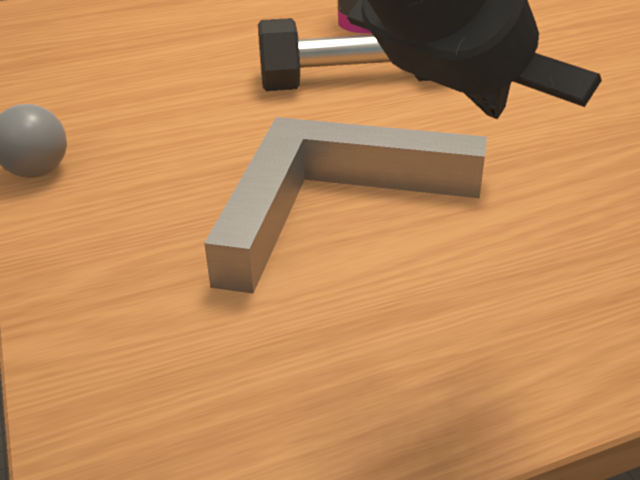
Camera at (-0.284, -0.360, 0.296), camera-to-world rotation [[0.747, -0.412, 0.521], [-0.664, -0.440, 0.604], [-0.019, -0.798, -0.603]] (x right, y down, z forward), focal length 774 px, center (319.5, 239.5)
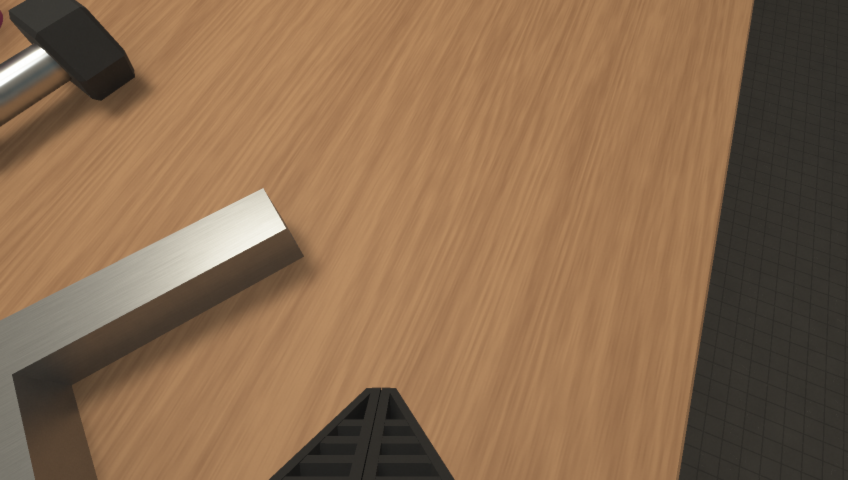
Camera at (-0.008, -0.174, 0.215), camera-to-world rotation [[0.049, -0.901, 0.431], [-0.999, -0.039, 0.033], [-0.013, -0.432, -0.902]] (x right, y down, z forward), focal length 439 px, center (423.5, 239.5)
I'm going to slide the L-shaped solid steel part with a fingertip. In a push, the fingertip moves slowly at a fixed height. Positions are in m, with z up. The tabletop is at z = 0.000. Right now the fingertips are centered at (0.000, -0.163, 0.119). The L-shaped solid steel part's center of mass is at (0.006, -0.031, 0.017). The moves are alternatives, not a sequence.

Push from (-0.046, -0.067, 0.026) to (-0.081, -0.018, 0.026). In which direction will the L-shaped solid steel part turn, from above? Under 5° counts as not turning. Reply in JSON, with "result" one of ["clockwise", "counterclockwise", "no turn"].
{"result": "clockwise"}

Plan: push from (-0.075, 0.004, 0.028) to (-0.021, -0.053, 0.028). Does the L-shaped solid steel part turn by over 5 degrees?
Yes.

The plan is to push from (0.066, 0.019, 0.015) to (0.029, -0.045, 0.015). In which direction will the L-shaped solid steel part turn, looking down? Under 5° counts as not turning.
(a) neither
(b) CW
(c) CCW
b

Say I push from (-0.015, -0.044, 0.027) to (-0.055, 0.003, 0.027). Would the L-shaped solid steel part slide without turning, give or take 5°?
No.

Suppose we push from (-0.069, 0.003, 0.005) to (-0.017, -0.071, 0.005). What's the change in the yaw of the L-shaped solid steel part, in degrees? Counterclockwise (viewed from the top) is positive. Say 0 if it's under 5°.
31
